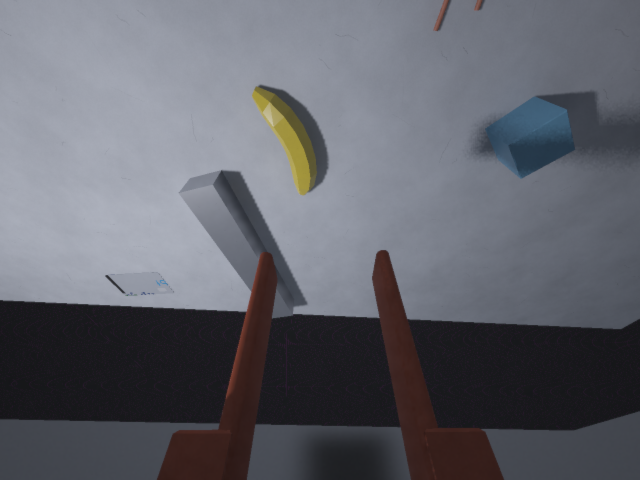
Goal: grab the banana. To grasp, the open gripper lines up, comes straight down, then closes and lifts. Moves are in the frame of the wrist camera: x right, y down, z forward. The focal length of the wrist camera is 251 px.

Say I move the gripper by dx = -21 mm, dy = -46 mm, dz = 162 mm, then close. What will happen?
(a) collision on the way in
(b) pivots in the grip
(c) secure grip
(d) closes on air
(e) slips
d

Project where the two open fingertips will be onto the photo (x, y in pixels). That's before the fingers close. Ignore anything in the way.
(282, 211) and (325, 210)
